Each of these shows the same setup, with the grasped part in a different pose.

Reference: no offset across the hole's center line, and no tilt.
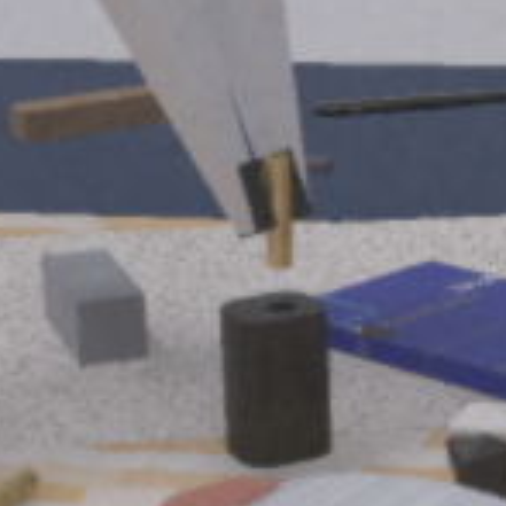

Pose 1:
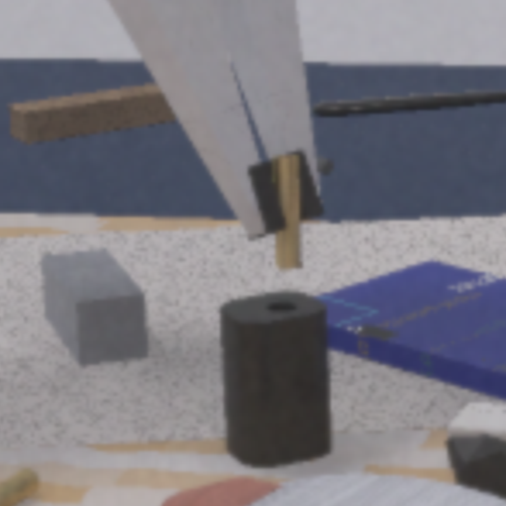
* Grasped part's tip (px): (289, 268)

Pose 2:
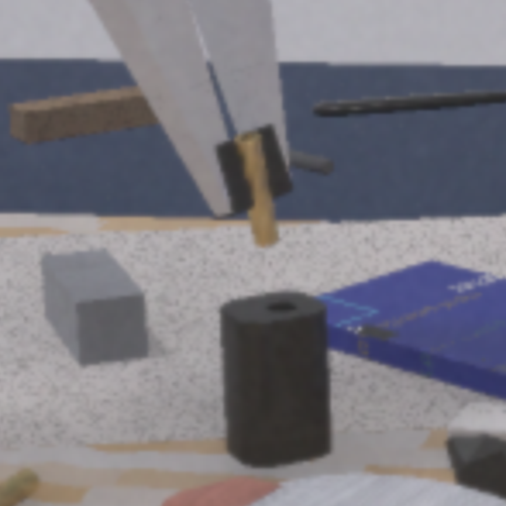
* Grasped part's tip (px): (266, 241)

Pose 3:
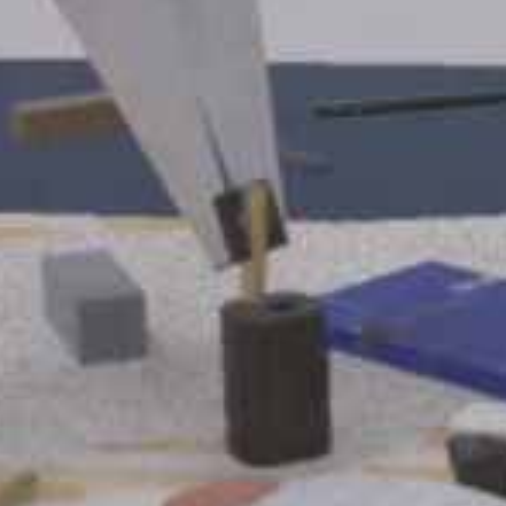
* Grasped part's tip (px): (252, 298)

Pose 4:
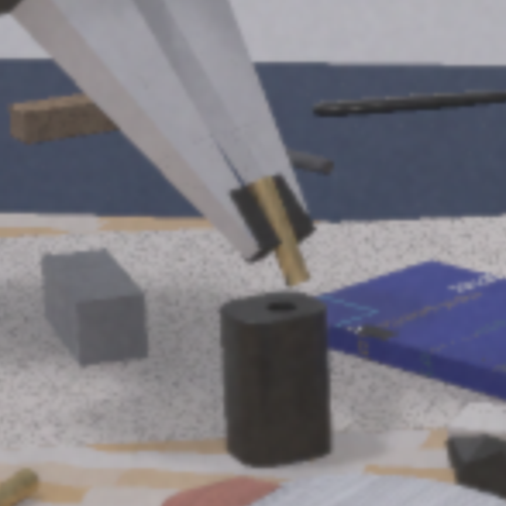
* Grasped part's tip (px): (299, 283)

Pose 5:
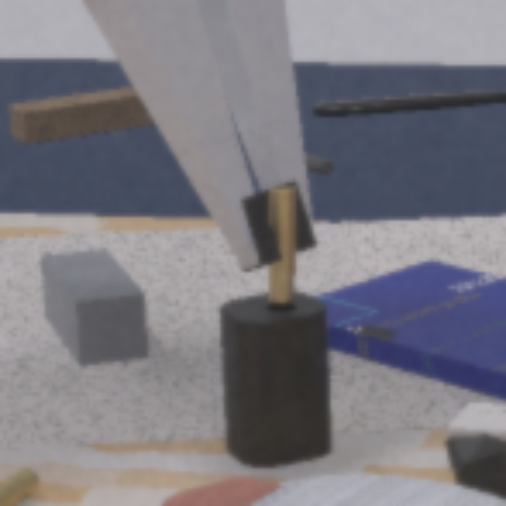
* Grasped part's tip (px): (281, 299)

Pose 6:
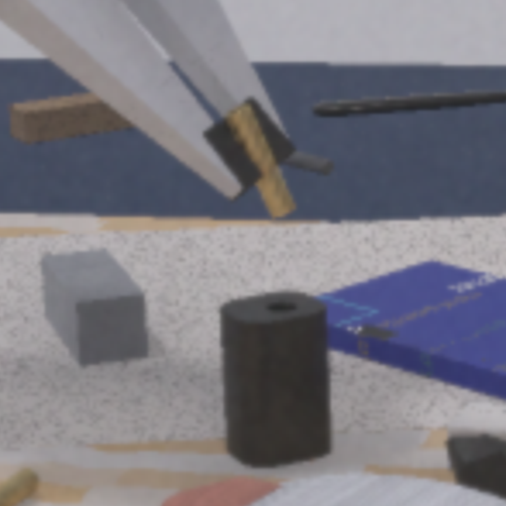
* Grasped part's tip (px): (283, 211)

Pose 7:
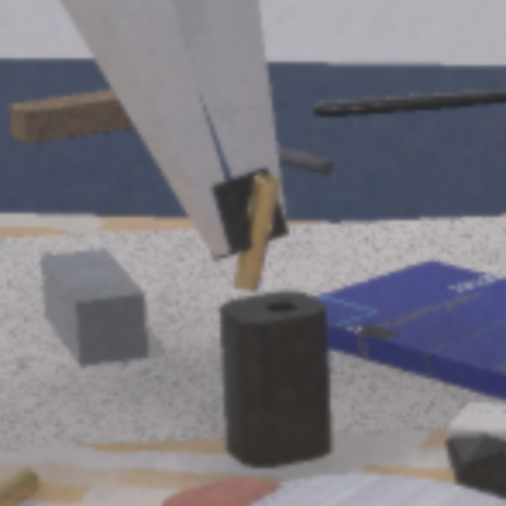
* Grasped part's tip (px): (245, 286)
